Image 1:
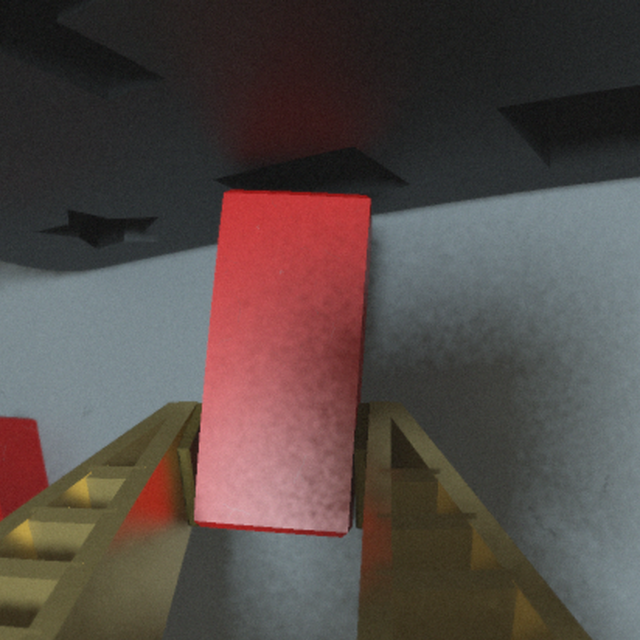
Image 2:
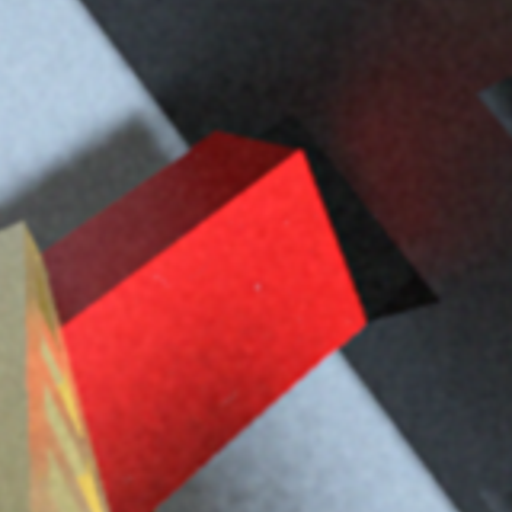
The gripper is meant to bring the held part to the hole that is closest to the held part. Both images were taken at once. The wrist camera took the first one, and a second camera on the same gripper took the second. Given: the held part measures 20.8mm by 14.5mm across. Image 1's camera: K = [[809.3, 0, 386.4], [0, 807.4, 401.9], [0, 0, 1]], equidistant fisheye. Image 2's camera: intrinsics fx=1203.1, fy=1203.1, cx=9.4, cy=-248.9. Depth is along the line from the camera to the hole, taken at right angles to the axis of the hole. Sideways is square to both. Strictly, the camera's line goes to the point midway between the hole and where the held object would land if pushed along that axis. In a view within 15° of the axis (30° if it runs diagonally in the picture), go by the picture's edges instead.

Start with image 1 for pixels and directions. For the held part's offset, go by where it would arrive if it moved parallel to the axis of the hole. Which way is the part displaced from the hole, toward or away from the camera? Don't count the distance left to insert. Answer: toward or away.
away

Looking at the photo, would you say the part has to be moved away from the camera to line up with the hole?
No

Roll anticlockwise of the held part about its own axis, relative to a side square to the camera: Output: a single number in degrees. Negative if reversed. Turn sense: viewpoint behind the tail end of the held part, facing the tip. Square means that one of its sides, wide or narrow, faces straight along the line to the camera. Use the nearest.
8

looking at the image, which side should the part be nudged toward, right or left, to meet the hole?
right

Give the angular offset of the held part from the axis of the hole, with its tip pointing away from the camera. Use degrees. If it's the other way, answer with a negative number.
1

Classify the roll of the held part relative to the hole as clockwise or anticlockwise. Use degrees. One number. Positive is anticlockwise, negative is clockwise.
-27

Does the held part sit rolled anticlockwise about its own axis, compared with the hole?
no
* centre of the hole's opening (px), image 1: (312,181)
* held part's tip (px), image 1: (302,207)
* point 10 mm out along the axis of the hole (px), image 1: (311,246)
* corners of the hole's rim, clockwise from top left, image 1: (212,179), (353,146), (411,185), (280,209)
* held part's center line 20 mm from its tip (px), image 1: (290,338)
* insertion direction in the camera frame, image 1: [-0.01, -1.00, 0.08]
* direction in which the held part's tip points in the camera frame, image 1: [0.06, -0.99, 0.10]
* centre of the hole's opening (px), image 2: (330,220)
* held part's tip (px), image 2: (291,220)
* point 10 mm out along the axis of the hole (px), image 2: (270,274)
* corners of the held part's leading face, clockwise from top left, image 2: (226,135), (302,152), (362,311), (282,281)
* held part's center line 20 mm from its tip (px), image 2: (163,320)
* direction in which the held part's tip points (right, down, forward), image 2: [0.80, -0.34, 0.49]
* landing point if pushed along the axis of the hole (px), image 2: (310,203)
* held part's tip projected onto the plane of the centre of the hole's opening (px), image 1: (302,186)

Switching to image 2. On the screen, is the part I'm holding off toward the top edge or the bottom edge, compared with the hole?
top
